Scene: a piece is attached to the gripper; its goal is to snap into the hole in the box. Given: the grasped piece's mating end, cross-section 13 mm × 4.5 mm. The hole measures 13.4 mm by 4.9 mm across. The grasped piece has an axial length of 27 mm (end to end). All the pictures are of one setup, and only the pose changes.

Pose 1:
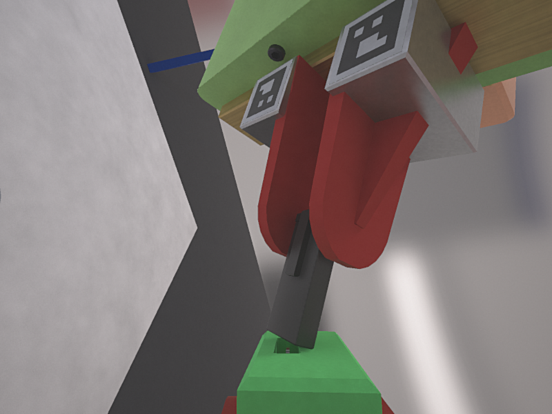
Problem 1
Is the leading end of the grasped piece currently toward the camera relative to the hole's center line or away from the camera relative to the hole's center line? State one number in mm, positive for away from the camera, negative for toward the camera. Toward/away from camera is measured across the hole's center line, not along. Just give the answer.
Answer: +0.2
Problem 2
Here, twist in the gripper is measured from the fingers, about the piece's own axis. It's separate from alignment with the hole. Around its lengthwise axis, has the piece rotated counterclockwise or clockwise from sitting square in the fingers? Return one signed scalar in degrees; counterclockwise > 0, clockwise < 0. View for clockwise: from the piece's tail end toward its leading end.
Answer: -14.2
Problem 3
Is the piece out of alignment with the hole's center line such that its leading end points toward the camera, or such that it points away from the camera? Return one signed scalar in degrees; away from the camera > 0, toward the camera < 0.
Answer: -5.3
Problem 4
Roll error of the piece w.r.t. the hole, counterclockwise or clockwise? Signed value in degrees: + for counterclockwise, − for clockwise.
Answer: +29.5
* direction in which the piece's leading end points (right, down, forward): [-0.28, 0.92, -0.26]

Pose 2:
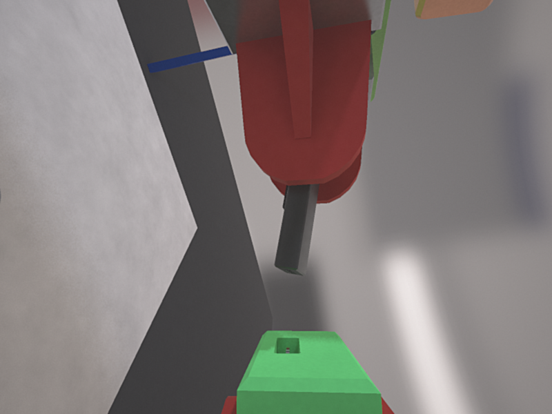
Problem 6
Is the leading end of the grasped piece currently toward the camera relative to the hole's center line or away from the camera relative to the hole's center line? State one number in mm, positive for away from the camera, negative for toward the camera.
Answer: -3.1
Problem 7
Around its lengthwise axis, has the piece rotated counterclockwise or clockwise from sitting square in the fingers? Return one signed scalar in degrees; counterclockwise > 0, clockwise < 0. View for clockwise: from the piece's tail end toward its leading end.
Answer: -0.5
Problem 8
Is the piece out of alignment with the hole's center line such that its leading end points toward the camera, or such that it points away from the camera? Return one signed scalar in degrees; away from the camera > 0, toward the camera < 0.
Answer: -3.9
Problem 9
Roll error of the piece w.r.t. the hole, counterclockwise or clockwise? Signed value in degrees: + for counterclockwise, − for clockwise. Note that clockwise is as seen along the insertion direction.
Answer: -9.5
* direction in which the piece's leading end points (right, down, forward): [-0.18, 0.95, -0.25]

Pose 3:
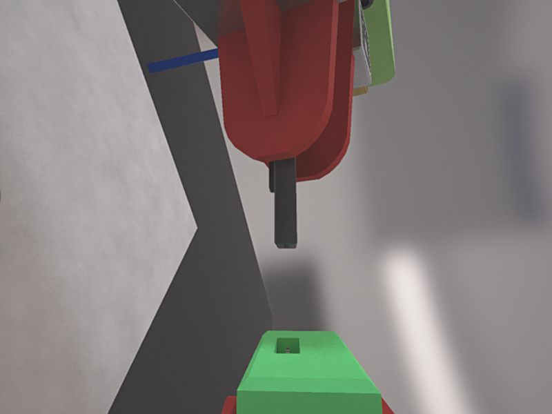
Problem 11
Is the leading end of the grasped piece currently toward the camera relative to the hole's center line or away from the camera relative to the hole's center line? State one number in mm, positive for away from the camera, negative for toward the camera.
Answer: -0.1
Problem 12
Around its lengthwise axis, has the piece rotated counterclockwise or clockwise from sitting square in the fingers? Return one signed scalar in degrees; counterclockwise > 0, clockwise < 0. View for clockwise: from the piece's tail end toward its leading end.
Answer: +22.2
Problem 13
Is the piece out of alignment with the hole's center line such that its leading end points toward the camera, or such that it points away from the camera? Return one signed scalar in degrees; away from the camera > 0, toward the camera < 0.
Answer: 0.0
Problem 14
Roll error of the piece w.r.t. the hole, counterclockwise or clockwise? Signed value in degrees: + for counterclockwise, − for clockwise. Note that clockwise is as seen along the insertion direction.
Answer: 0.0
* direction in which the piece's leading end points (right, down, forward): [0.00, 0.98, -0.19]

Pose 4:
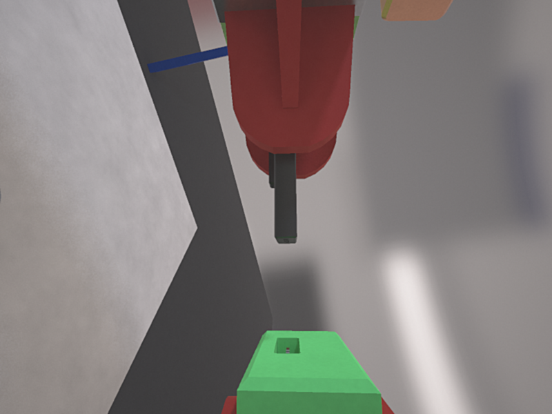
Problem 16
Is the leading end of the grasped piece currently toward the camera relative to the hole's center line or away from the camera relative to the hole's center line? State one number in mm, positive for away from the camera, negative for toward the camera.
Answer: 0.0
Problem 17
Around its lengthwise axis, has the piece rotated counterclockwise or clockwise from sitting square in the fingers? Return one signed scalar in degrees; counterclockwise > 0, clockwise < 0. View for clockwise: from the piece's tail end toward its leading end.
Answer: 0.0
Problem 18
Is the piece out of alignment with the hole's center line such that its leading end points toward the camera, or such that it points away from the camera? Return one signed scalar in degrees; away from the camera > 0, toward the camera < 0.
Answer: 0.0
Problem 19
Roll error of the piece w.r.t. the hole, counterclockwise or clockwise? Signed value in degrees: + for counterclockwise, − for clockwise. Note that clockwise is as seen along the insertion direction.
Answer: 0.0
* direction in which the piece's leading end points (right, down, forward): [0.00, 0.98, -0.19]

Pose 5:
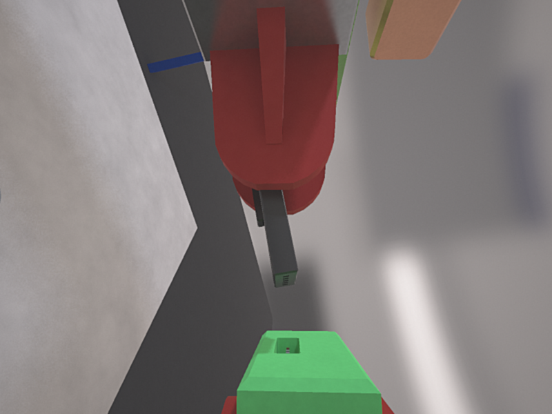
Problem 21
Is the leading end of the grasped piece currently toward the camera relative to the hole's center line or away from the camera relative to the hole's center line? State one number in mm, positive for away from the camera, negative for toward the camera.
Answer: -5.6
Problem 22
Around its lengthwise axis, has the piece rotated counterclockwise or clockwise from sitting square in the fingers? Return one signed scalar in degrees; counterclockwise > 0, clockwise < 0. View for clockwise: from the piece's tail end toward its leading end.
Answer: +3.5
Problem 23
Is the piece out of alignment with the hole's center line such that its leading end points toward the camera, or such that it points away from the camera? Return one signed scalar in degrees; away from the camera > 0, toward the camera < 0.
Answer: -12.3
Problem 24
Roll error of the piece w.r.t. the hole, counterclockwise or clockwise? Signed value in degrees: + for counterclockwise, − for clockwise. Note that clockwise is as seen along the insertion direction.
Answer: +3.4
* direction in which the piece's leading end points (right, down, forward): [0.16, 0.90, -0.40]

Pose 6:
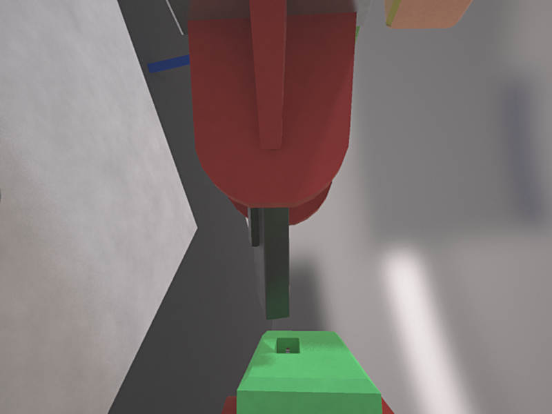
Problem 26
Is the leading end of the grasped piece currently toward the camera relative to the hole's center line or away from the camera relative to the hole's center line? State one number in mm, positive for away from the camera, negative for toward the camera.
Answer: -2.9
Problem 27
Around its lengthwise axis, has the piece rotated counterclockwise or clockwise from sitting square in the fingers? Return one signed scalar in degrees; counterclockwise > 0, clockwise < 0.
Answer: +15.2
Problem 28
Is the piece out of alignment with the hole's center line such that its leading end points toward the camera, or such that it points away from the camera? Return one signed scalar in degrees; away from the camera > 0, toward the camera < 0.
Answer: +25.1
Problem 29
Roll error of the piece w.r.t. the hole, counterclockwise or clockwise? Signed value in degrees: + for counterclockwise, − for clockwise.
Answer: +15.1
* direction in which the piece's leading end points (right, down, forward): [0.02, 0.97, 0.24]

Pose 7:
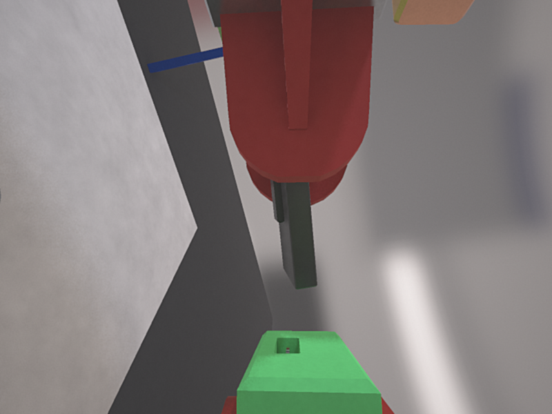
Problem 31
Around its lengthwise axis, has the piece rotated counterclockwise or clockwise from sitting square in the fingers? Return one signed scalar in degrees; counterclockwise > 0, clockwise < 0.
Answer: +10.2
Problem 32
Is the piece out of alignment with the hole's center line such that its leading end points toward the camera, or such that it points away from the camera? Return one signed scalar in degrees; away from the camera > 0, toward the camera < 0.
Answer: +20.0
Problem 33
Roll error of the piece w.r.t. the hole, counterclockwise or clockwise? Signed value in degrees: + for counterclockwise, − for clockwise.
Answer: +11.1
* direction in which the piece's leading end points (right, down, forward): [0.10, 0.98, 0.15]

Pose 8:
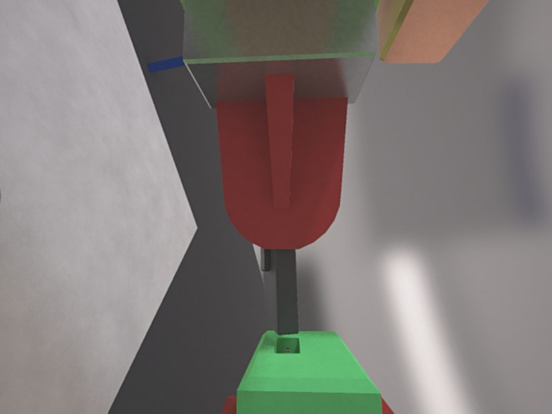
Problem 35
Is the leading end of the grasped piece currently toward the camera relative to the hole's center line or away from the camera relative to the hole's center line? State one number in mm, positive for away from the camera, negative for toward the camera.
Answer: +4.2
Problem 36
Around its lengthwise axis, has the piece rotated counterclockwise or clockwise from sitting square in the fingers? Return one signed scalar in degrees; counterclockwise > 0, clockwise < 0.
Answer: +17.1
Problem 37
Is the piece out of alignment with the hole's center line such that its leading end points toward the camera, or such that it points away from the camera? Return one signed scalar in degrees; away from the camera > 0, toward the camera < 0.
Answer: +0.9
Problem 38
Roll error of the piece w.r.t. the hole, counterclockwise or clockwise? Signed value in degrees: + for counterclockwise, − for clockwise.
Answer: +17.0
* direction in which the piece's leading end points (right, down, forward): [0.03, 0.98, -0.18]
